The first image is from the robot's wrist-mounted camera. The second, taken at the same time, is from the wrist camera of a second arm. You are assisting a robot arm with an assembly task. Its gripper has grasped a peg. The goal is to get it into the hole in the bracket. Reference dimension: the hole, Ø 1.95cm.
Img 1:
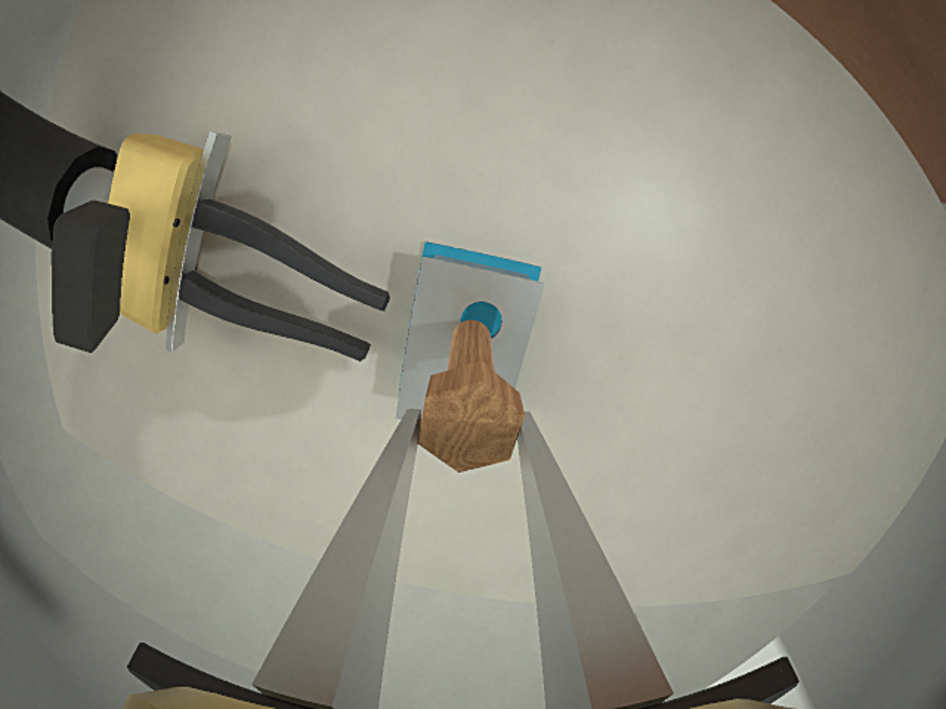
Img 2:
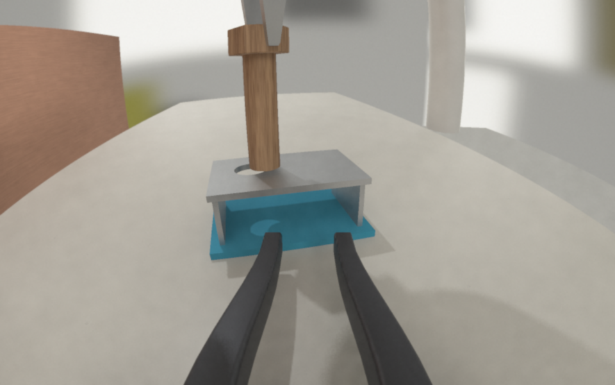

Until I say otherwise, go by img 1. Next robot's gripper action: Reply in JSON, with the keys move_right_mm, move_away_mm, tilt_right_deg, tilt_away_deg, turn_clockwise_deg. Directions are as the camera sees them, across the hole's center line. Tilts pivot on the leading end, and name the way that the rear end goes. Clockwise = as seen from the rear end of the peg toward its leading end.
{"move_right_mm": 4.9, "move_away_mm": -7.4, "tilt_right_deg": 0, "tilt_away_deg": 0, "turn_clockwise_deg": 0}

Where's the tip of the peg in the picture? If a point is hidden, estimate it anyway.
(471, 338)

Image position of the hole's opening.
(481, 321)

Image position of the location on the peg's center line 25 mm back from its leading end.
(470, 359)

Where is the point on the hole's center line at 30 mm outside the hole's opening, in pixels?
(482, 344)

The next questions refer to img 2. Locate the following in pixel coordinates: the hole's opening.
(250, 169)

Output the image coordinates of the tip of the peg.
(264, 166)

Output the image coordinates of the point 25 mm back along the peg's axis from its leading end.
(262, 123)

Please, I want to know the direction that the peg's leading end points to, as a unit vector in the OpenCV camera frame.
[0.01, 0.91, 0.41]

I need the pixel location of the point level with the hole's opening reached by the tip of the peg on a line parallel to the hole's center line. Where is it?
(265, 169)

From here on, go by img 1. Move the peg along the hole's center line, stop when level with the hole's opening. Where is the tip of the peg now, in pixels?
(471, 336)

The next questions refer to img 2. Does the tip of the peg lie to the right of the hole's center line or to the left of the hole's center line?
right

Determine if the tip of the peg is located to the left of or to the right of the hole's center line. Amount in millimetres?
8.5 mm right
